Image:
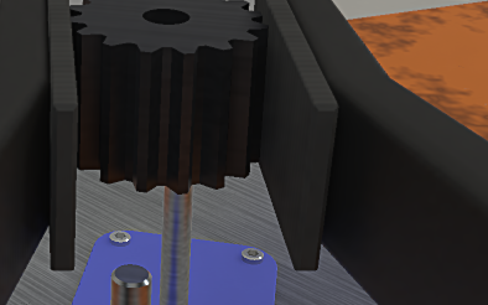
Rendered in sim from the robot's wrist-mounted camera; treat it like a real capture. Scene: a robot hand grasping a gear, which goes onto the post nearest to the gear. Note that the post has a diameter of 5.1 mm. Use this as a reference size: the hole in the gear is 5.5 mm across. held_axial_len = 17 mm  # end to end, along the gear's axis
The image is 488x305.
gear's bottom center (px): (161, 147)
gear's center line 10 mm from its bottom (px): (164, 69)
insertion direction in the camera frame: [0.00, 0.96, 0.29]
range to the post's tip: 14.8 cm
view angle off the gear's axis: 64.0°
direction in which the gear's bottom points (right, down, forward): [0.00, 0.96, 0.29]
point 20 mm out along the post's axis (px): (136, 126)
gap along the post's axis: 17.6 mm
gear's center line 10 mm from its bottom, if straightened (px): (164, 69)
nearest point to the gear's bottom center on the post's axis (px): (135, 145)
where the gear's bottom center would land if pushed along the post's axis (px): (156, 275)

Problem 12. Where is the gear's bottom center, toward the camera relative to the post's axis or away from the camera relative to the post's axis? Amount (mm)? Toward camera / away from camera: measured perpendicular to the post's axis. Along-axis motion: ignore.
0.2 mm toward
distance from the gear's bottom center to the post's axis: 3.0 mm
